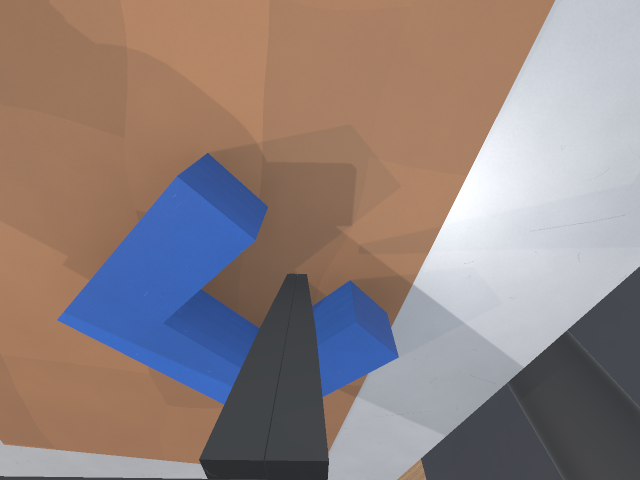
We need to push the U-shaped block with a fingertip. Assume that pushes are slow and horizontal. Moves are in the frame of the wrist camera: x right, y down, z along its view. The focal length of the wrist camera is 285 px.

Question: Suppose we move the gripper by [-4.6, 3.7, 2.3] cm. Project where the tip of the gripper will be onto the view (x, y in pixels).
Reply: [205, 348]

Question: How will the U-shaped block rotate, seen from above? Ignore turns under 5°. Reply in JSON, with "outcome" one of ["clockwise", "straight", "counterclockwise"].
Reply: {"outcome": "straight"}
